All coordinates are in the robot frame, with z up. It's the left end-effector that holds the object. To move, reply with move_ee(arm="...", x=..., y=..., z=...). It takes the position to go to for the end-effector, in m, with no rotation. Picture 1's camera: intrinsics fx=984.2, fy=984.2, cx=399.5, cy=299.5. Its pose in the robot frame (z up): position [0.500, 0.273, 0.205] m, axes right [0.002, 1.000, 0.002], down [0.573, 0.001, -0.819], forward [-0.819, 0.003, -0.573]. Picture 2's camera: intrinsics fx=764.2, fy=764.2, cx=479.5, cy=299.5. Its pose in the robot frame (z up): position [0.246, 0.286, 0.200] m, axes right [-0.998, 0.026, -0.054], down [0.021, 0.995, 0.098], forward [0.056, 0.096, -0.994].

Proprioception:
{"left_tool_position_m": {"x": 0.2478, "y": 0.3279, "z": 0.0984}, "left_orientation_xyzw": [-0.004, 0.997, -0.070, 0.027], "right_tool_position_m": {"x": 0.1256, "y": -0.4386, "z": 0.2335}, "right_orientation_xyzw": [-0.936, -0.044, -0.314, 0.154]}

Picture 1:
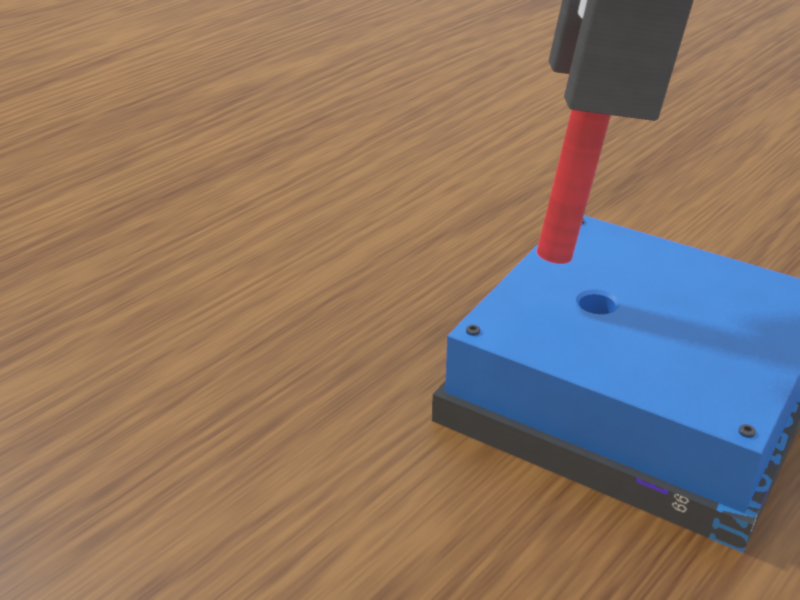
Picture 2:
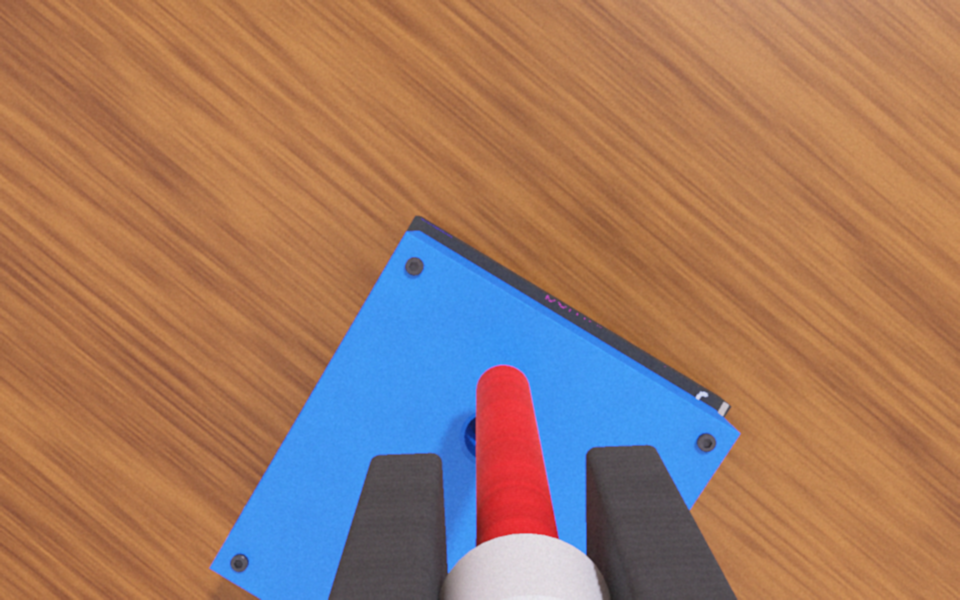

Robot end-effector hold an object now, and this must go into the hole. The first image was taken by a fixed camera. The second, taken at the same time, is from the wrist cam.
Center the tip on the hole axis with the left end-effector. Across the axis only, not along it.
move_ee(arm="left", x=0.2517, y=0.3420, z=0.0984)
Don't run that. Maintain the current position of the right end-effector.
move_ee(arm="right", x=0.1256, y=-0.4386, z=0.2335)
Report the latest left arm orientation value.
[-0.004, 0.997, -0.070, 0.027]
